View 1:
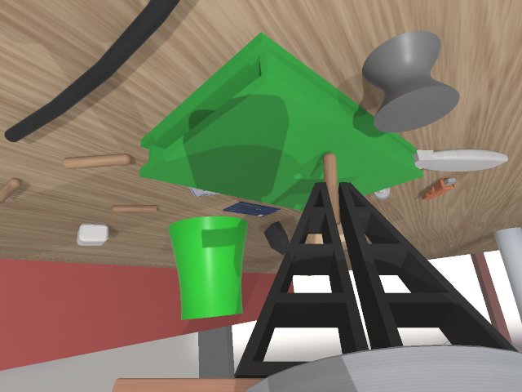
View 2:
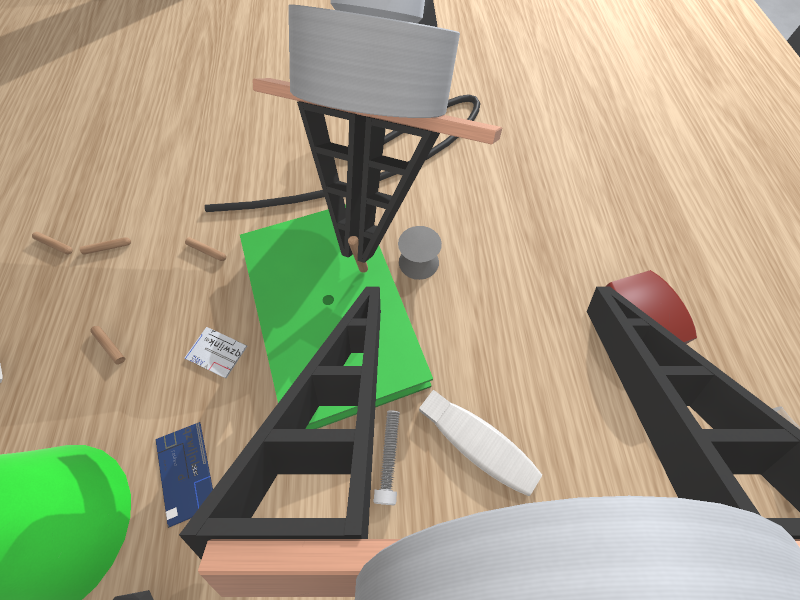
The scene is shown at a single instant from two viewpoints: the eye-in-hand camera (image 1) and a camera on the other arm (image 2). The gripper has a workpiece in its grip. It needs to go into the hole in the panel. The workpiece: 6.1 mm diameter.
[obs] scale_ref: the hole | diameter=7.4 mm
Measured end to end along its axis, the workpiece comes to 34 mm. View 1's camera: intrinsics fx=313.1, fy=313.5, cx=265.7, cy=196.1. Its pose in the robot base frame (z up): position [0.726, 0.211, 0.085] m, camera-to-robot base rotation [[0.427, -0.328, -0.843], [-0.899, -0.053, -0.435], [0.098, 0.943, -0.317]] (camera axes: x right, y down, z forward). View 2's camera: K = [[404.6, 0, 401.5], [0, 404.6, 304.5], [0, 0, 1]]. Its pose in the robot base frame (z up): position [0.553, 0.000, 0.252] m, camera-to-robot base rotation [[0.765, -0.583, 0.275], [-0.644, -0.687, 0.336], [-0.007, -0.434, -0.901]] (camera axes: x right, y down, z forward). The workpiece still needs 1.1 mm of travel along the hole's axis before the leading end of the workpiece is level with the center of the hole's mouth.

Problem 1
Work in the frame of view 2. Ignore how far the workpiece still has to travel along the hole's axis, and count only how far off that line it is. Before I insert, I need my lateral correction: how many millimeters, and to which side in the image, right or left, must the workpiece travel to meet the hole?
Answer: 27.5 mm, left

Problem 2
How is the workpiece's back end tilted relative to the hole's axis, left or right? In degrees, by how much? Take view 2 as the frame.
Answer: 5 deg left

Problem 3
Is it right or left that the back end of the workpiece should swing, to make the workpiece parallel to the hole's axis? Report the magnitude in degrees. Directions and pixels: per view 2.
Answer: 5 deg right

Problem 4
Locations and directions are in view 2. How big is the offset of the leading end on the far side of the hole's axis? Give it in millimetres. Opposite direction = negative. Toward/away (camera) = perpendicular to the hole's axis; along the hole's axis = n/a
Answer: 13.8

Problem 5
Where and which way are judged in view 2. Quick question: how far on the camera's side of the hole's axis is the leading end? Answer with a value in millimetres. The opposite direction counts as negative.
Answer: -13.8

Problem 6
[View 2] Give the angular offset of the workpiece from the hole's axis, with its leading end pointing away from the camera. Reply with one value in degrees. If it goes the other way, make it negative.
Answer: -2
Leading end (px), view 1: (329, 153)
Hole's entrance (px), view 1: (298, 176)
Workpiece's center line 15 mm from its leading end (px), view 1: (331, 183)
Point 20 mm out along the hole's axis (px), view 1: (303, 210)
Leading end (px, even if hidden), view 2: (364, 270)
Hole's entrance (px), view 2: (328, 299)
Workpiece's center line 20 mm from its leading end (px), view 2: (358, 253)
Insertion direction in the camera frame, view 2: [0.01, 0.43, 0.90]
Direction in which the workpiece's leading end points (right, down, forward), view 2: [0.11, 0.44, 0.89]
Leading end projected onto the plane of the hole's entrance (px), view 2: (364, 271)
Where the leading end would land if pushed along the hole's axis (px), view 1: (328, 151)
